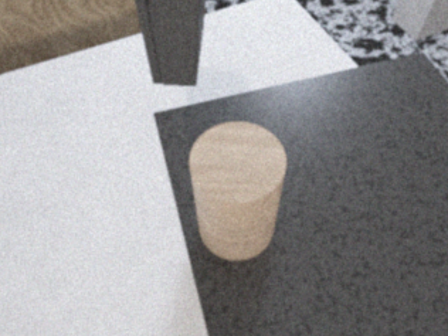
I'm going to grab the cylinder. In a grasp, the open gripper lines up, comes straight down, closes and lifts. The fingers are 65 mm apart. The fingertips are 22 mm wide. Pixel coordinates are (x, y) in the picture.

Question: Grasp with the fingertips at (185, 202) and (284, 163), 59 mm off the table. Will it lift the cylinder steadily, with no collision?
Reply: Yes.
